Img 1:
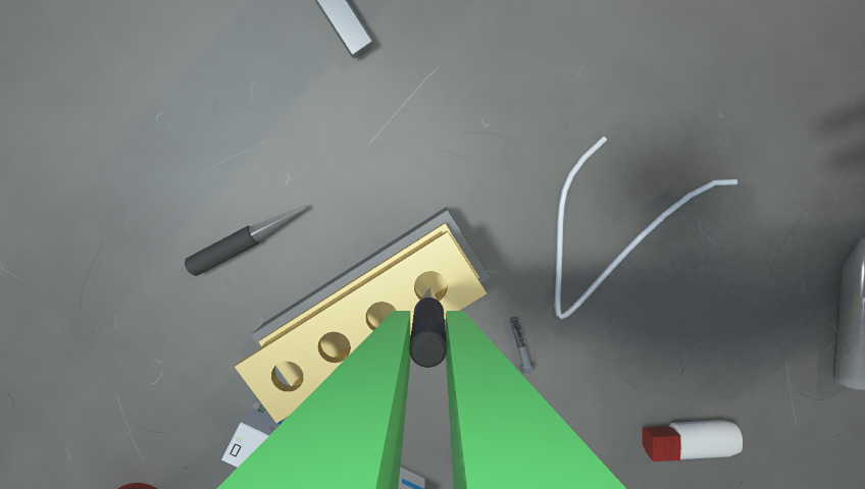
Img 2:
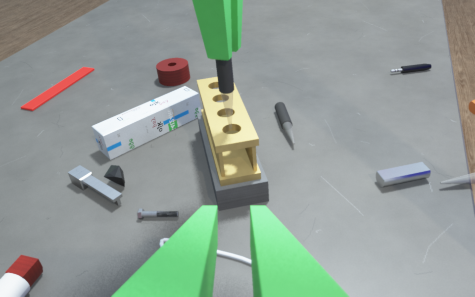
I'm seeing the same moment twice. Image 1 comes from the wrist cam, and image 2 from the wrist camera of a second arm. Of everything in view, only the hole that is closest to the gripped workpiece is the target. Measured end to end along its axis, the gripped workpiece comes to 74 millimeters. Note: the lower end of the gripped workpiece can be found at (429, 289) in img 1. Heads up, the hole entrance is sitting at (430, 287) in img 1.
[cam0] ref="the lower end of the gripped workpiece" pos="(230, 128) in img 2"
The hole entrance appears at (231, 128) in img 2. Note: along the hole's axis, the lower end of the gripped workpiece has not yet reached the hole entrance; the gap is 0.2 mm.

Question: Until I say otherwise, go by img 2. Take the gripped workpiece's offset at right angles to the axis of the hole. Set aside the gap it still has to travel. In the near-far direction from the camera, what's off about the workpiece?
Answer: It's too far from the camera.

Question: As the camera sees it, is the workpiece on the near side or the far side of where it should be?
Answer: the far side
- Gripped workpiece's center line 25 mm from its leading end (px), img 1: (429, 305)
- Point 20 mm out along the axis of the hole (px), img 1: (430, 299)
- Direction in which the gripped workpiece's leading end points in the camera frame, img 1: [0.00, -0.16, 0.99]
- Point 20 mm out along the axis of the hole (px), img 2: (229, 106)
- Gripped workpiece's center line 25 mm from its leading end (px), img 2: (227, 100)
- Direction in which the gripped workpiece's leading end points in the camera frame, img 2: [0.08, 0.82, 0.57]
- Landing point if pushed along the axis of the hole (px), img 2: (230, 128)
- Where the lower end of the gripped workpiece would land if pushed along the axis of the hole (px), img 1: (429, 289)
